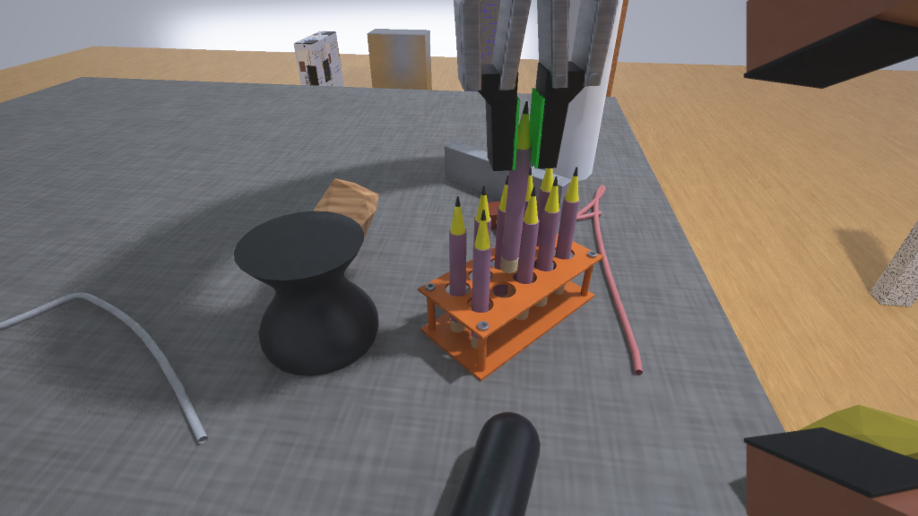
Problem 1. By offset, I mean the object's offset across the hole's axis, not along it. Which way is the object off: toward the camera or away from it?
Toward the camera, 2.7 mm.
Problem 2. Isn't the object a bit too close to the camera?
Yes
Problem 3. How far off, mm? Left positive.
-2.1 mm
